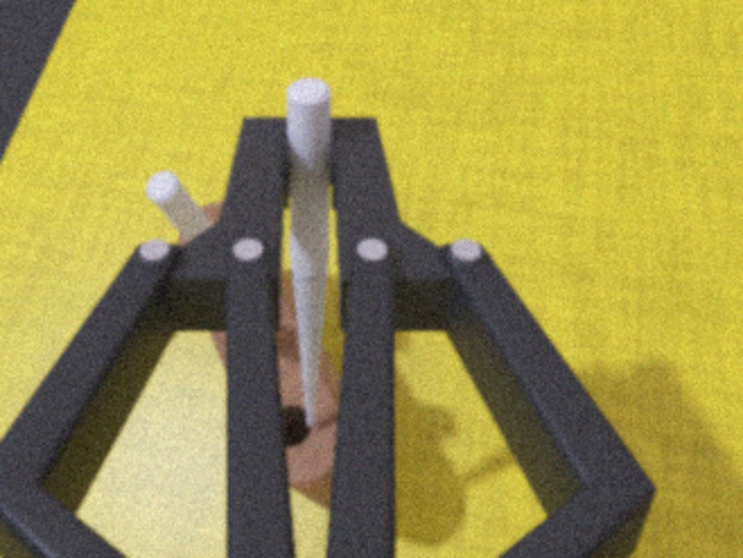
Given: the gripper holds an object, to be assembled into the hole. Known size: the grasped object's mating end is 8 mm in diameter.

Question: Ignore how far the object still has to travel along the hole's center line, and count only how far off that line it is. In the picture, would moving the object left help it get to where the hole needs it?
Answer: Yes
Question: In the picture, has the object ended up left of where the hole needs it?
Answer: No
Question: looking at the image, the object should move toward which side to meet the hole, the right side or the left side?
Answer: the left side
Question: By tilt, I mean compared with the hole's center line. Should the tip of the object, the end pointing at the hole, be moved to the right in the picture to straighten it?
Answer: Yes
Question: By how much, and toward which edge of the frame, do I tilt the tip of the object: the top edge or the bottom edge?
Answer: 24° toward the top edge
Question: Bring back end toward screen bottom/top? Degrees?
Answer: Toward screen bottom, 24°
